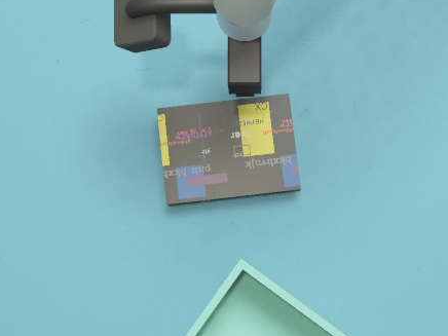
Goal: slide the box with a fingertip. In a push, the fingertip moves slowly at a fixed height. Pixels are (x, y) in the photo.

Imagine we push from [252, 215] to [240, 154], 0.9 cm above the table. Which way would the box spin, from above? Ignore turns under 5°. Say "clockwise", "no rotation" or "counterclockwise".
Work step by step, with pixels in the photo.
In the photo, it goes mostly up.
The center of mass is at [228, 149].
The push's line passes right of the center of mass.
Pushing up, right of the center of mass, turns it counterclockwise.
Answer: counterclockwise
